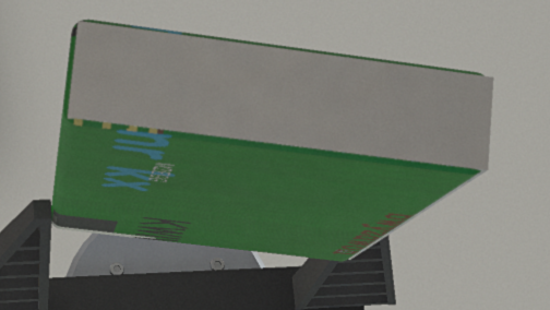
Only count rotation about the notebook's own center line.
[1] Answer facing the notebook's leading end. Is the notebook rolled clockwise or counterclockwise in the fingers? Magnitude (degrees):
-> clockwise, 9°
